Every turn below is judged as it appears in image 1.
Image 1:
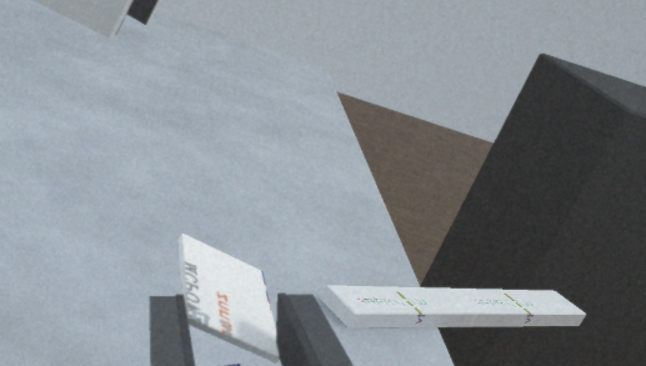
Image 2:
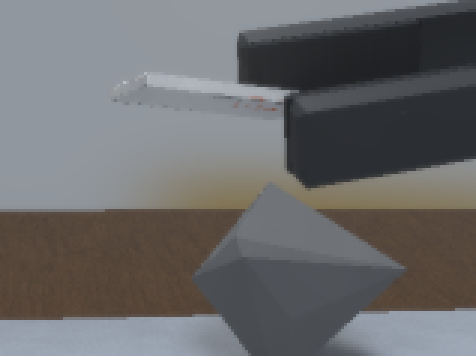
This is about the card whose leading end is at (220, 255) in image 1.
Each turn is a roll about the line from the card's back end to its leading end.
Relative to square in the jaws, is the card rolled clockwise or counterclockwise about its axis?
clockwise
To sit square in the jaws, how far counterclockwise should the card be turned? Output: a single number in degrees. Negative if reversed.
30
